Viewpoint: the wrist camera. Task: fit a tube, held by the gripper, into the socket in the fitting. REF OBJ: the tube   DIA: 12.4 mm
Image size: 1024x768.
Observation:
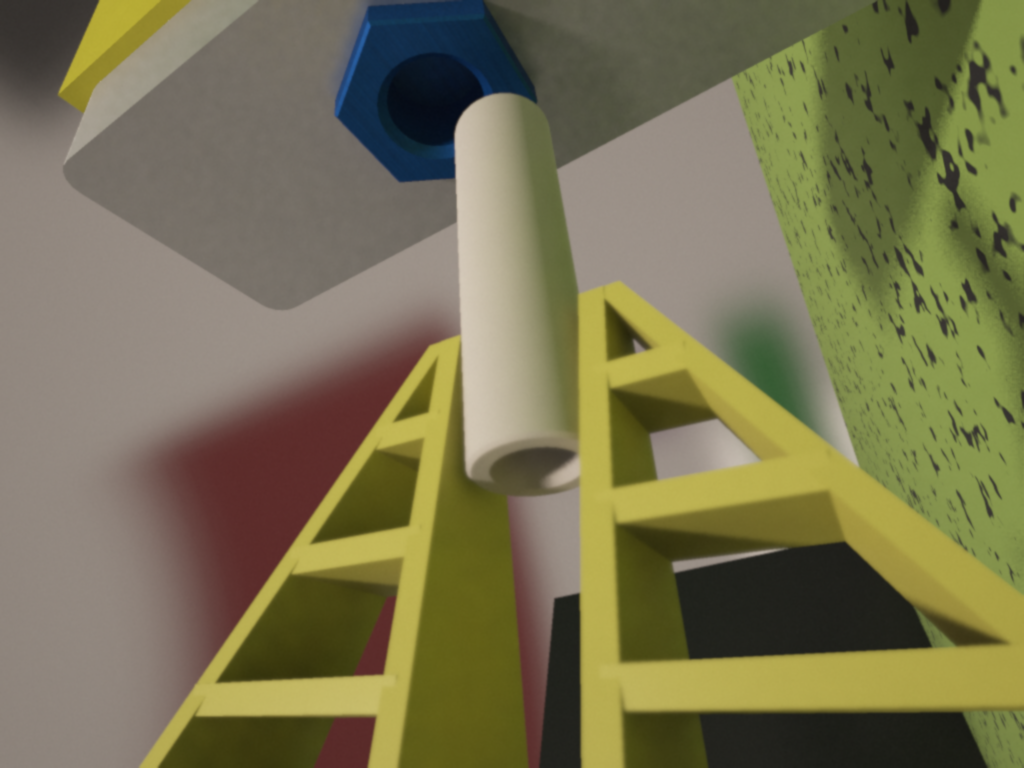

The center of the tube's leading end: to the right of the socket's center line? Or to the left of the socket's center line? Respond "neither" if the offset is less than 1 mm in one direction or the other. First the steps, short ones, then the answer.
Tip at [502, 138], socket at [436, 110]
Gap along the axis ≈ 10.0 mm
Pushed straight in, it lands at [495, 92]
Its miss has a component of 60.4 px right
Scale that way ≈ 7.13 px/mm
Offset = 60.4 / 7.13 = 8.5 mm
Final answer: right

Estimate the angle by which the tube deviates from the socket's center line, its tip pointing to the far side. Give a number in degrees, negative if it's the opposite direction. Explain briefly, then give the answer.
If it were straight, the tube would be seen about 38° from end-on
It's seen about 34° from end-on
Its back end leans 38 - 34 = 4° to the near side, so its tip points to the far side
Final answer: 4

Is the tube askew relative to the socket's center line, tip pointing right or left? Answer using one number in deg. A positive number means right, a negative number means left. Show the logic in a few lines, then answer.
Tip at [502, 138]
30 mm back along its center line: [521, 314]
If it were straight, that would be at [530, 323]
The difference has a component of 8.8 px left
At about 9.56 px/mm, that's 8.8 / 9.56 = 0.9 mm
Its back end leans asin(0.9 / 30) = 2° that way, so its tip points right
Final answer: 2

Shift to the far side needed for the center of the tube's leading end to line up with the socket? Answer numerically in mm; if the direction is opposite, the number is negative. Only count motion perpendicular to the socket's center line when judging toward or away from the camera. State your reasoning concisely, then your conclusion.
Tip at [502, 138], socket at [436, 110]
Gap along the axis ≈ 10.0 mm
Pushed straight in, it lands at [495, 92]
Its miss has a component of 11.9 px to the near side
Scale that way ≈ 6.54 px/mm
Offset = 11.9 / 6.54 = 1.8 mm
Final answer: 1.8

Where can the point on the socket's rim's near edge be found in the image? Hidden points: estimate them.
[429, 62]

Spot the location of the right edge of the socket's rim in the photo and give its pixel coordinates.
[485, 105]

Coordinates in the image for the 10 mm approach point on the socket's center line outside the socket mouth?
[440, 157]

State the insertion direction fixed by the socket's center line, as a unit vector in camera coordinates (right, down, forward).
[-0.10, -0.86, 0.50]

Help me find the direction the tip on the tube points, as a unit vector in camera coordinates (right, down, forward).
[-0.06, -0.83, 0.55]
